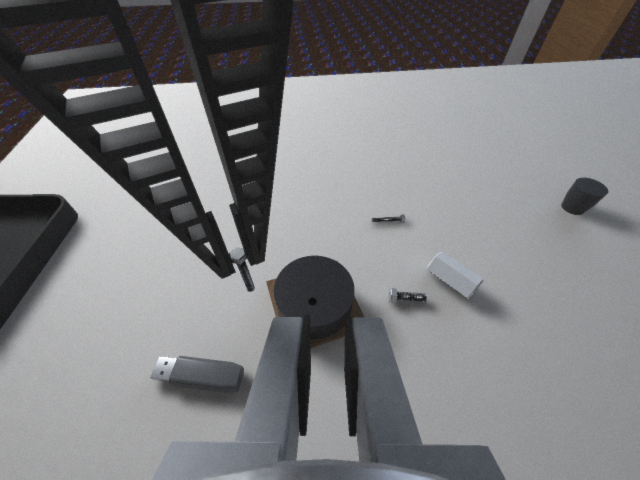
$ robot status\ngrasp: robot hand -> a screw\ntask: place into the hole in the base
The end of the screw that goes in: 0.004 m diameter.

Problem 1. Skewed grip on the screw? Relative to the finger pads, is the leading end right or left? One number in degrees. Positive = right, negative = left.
1
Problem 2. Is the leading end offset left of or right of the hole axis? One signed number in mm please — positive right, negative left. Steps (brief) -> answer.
Leading end at [250, 288], hole at [312, 301]
Gap along the axis ≈ 40.2 mm
Pushed straight in, it lands at [263, 324]
Its miss has a component of 52.4 px left
Scale that way ≈ 1.72 px/mm
Offset = 52.4 / 1.72 = 30.5 mm
So: -30.5
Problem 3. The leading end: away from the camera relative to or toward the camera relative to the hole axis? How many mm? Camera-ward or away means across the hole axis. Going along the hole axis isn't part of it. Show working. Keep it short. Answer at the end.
Leading end at [250, 288], hole at [312, 301]
Gap along the axis ≈ 40.2 mm
Pushed straight in, it lands at [263, 324]
Its miss has a component of 12.5 px toward the camera
Scale that way ≈ 1.56 px/mm
Offset = 12.5 / 1.56 = 8.0 mm
So: toward, 8.0 mm
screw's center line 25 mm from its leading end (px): [238, 257]
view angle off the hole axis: 28°
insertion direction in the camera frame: [0.00, 0.64, 0.77]
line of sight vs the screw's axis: 33°
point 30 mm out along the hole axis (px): [311, 274]
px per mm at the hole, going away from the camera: 1.5
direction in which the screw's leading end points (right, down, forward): [0.02, 0.63, 0.77]
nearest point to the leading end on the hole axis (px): [310, 262]
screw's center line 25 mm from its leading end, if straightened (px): [239, 256]
